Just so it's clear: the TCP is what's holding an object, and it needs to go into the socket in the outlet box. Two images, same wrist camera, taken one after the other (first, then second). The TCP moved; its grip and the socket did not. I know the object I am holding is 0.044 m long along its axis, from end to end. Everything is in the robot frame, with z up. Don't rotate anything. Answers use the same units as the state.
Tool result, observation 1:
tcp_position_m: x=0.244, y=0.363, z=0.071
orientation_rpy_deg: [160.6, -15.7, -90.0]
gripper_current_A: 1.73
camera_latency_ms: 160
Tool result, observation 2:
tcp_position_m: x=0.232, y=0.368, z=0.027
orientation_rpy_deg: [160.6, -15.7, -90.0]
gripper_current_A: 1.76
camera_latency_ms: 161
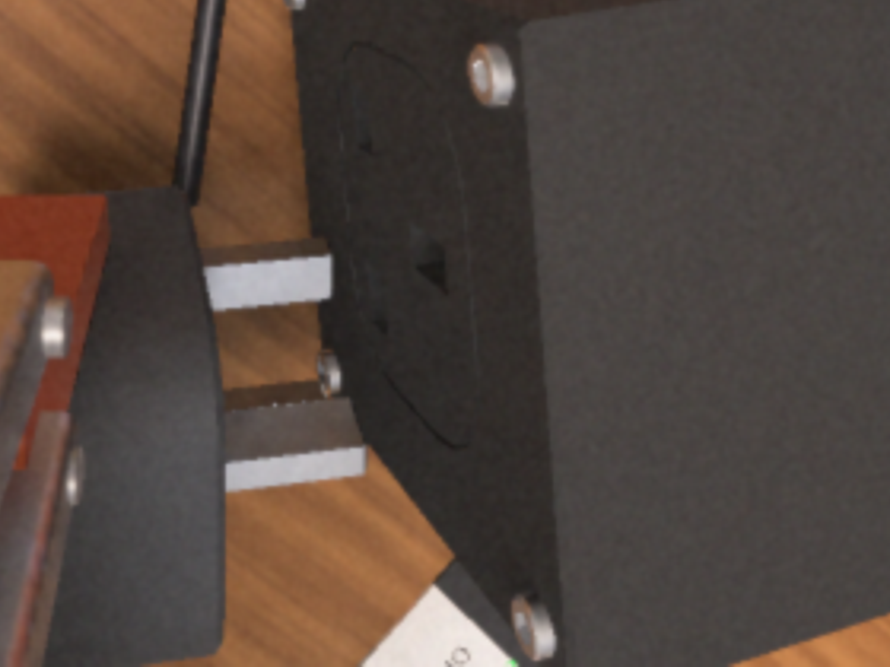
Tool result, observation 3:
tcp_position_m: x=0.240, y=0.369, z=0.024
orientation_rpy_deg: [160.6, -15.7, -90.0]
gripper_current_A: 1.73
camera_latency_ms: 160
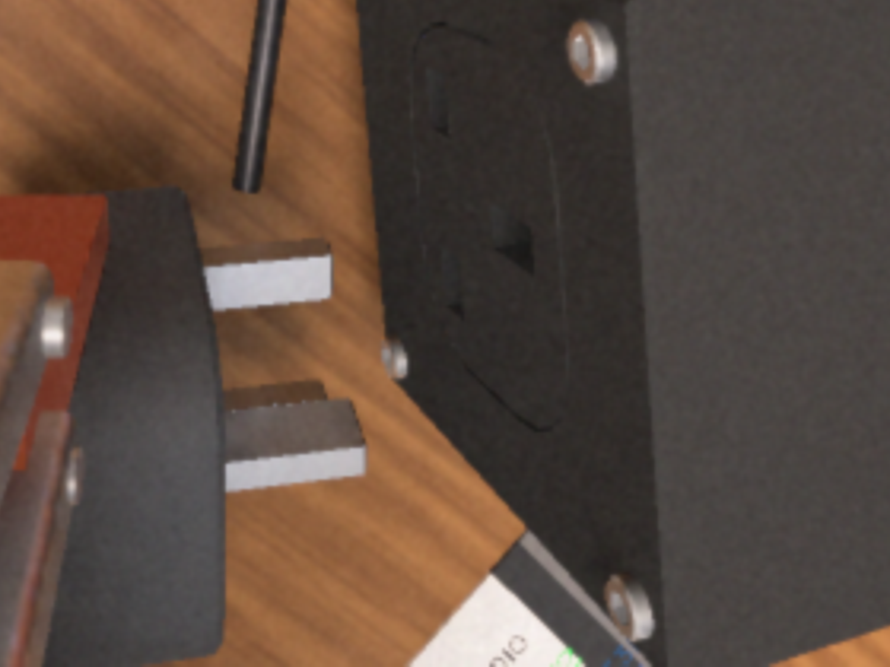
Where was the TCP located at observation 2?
x=0.232, y=0.368, z=0.027
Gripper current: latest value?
1.73 A
